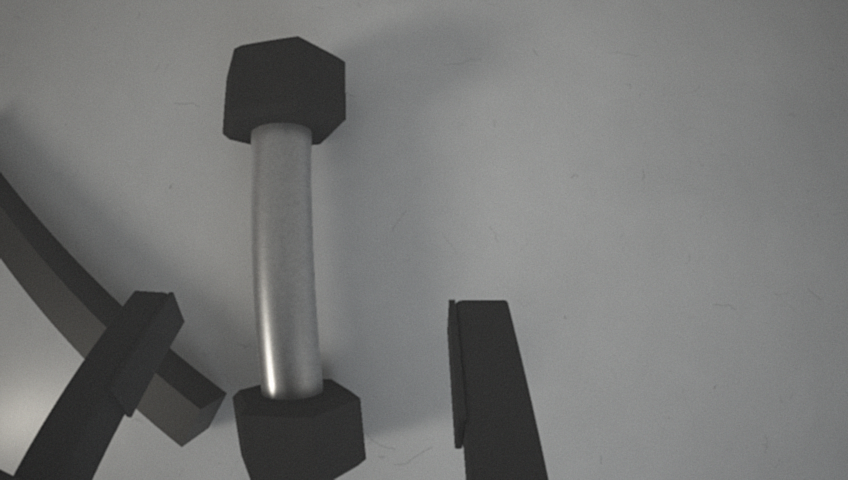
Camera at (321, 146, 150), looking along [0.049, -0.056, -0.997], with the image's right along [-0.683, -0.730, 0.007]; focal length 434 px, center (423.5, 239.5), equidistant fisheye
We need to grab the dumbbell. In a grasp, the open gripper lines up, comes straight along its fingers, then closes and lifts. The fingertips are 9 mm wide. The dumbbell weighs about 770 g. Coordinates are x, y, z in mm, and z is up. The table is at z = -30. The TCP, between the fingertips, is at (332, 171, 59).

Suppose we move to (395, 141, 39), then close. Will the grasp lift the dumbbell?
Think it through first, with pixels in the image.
Open fingertips: (173, 83) and (364, 66)
Their height above the table: 69 mm
Way in: clear.
Between the pads: nothing. They close 25 mm short of it.
Answer: No.

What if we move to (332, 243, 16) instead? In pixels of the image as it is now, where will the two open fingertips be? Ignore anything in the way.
(132, 420) and (279, 444)

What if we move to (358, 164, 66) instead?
(121, 202) and (379, 196)
